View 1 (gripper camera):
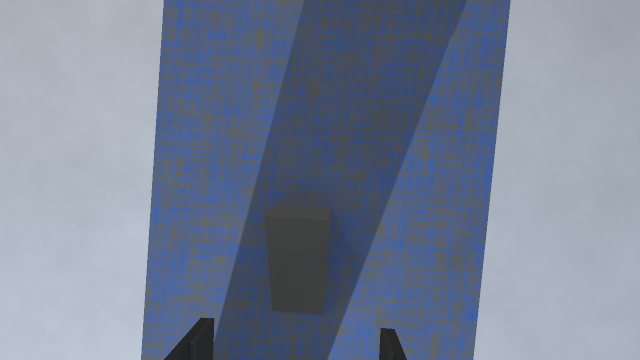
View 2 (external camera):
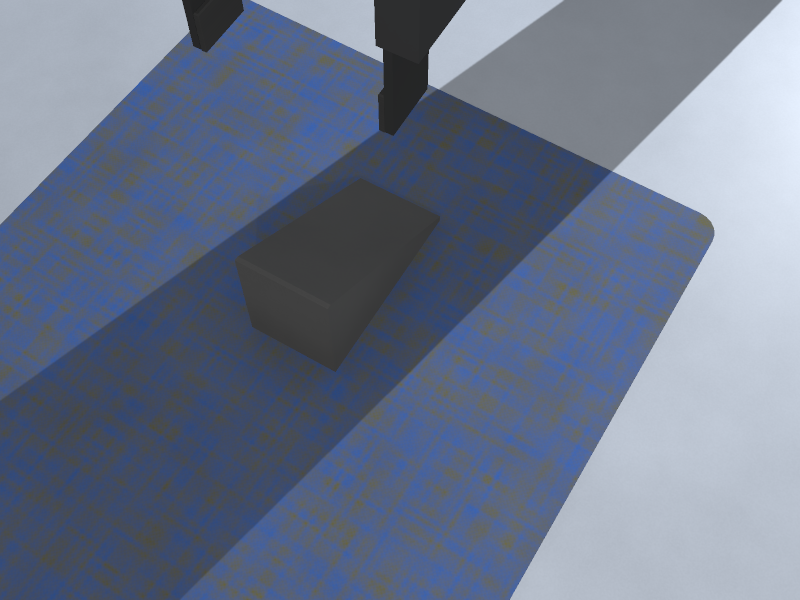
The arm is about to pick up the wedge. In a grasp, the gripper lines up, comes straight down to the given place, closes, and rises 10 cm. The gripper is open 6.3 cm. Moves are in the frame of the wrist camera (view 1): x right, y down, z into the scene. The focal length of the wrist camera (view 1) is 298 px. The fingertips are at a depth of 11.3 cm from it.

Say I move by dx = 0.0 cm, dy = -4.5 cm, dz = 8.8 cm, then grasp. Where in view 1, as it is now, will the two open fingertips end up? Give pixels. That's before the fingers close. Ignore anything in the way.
(260, 206) and (353, 210)

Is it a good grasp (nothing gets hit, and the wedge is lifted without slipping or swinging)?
Yes

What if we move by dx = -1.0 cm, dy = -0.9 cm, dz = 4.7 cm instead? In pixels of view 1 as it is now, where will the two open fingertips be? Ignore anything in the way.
(225, 279) and (342, 286)

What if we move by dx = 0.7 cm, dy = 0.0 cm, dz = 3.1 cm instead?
(250, 309) and (379, 317)
